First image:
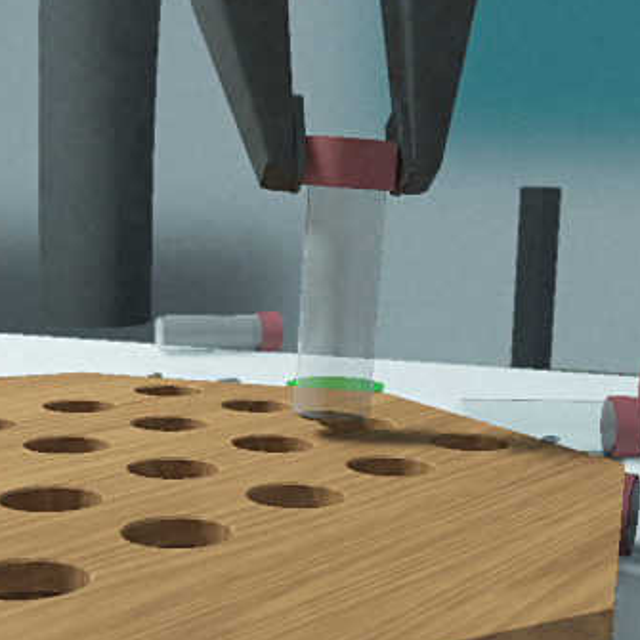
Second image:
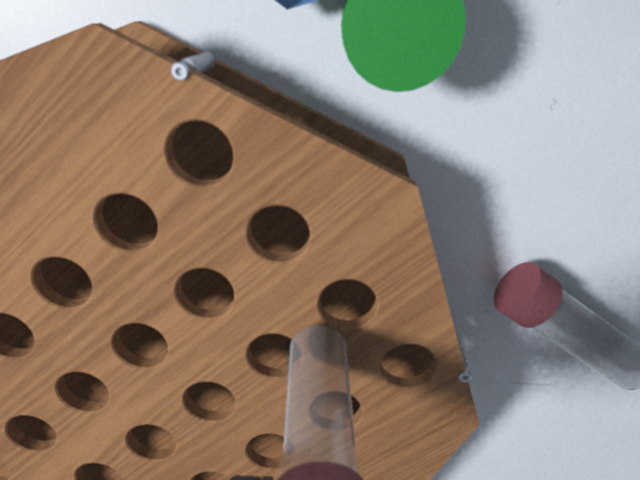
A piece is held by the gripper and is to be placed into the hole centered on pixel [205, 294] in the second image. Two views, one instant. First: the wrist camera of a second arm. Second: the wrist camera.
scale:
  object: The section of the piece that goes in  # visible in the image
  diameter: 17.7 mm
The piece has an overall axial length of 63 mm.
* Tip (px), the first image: (331, 416)
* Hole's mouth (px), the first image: (171, 422)
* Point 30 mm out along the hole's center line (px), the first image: (171, 297)
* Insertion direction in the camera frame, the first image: [-0.03, 0.98, 0.19]
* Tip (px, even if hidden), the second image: (318, 346)
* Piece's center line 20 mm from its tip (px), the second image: (318, 390)
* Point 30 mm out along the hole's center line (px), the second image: (176, 356)
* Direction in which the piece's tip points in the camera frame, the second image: [-0.01, -0.42, 0.91]
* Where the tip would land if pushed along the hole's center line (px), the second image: (318, 338)
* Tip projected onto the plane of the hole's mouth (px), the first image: (331, 434)

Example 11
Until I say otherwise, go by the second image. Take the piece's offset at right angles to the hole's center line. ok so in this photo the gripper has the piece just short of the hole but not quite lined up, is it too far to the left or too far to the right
too far to the right

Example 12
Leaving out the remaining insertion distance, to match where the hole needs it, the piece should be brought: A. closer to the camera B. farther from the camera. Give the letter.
A

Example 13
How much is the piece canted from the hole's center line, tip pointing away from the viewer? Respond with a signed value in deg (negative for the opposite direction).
+1

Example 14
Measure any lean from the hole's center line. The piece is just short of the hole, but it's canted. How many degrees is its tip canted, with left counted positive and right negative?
+2°

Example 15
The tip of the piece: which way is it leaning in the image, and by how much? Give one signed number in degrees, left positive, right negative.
2°

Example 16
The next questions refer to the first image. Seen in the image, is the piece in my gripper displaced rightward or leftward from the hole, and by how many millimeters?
Rightward, 37.6 mm
